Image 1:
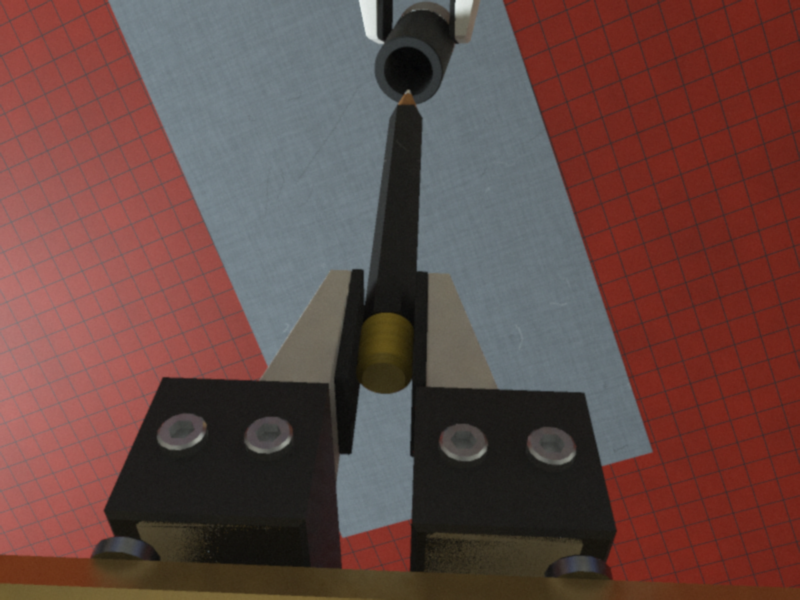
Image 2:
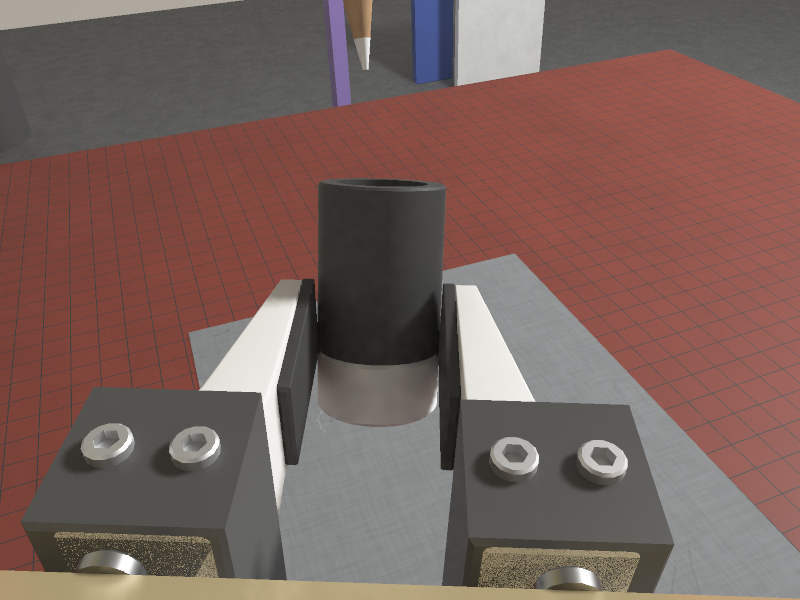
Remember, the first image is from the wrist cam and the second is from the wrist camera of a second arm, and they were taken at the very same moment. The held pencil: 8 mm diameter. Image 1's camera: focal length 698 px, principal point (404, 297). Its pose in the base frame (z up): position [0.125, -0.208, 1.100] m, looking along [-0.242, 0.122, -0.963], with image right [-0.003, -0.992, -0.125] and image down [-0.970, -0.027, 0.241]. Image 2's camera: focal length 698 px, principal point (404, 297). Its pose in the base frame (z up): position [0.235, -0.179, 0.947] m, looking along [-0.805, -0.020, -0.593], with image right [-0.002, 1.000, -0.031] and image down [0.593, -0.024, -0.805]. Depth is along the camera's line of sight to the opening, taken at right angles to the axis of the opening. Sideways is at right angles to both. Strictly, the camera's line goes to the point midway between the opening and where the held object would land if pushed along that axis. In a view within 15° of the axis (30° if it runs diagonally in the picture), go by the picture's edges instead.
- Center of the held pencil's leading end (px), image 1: (408, 91)
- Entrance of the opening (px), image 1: (408, 71)
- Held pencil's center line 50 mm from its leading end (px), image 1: (400, 184)
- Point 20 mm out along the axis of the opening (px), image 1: (395, 98)
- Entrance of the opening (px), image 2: (382, 182)
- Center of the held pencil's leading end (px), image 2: (365, 69)
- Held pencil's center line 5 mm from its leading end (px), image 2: (361, 33)
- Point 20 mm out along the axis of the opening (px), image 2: (385, 43)
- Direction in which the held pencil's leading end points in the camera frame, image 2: [0.10, 0.97, 0.22]
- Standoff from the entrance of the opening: 16 mm
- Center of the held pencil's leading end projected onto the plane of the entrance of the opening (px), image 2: (363, 182)
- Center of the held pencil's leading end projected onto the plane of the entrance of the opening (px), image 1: (418, 69)

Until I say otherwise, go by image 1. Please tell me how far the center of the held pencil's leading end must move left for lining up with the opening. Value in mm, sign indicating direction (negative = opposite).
2

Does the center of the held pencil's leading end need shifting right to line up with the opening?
No

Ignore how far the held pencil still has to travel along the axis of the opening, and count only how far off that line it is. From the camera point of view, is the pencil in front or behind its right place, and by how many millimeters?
In front, 2 mm

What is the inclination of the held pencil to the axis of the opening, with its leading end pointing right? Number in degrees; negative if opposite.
-7

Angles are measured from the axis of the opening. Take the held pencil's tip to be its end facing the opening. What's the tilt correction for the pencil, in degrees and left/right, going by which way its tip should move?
7° right
